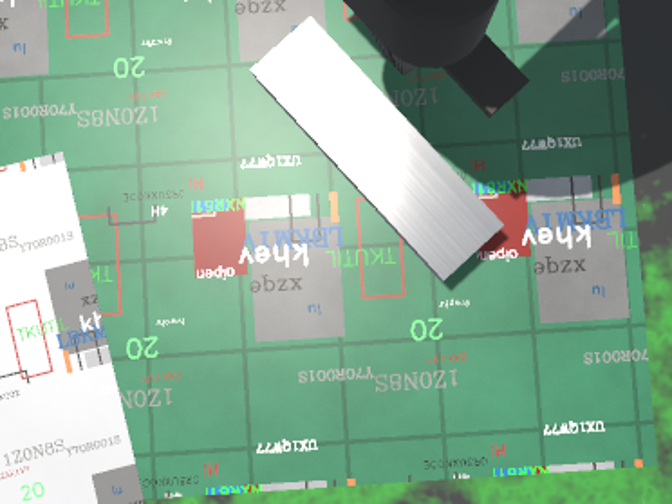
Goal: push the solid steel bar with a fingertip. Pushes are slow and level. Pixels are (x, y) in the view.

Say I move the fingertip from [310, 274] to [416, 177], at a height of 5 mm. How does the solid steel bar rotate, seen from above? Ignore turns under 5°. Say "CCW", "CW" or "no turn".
CCW
